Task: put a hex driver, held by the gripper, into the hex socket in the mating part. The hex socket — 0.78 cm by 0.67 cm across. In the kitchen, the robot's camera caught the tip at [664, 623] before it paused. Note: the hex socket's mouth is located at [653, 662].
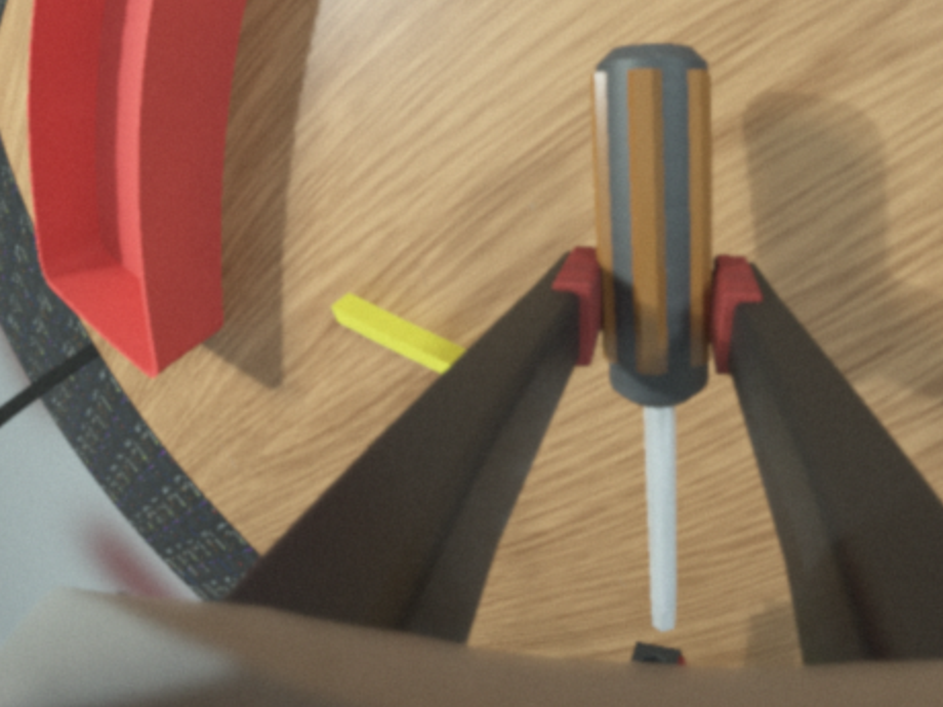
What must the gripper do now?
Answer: Tilt the hex driver's back end 5° to the right, pivoting on its tip. Roll it 4° anticlockwise, as seen from its back end. Shift the hex driver 1.7 mm to the left and 1.2 mm further from the camera. Then push it straight in.
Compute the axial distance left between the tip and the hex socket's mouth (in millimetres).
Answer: 24.6 mm
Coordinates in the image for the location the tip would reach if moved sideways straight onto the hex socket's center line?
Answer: [659, 619]
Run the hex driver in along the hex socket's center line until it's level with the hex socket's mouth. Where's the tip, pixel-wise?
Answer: [658, 666]
